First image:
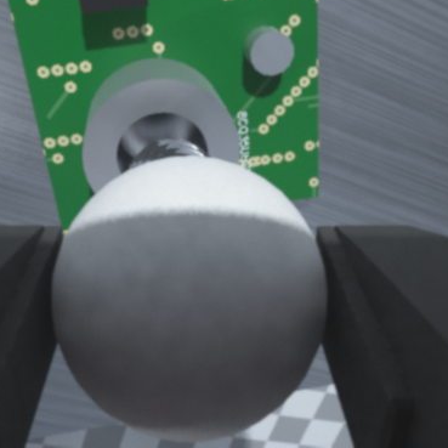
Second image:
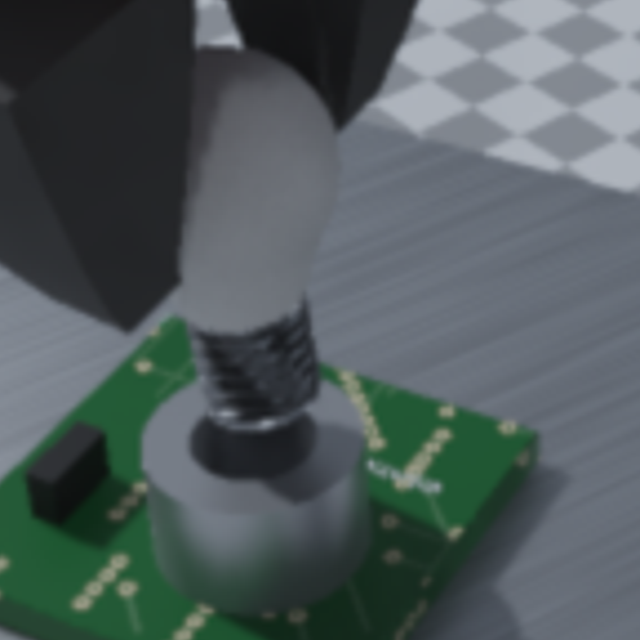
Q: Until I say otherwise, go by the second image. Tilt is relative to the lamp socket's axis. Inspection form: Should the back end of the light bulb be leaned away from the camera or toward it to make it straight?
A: The back end should be leaned 1.8° toward the camera.
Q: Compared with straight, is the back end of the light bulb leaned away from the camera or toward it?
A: Away from the camera
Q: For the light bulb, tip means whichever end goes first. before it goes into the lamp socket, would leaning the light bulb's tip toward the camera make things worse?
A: yes
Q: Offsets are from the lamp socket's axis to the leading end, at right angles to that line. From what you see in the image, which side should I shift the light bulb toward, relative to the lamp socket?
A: The left
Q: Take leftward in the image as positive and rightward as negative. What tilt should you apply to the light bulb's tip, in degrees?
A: 4.7°
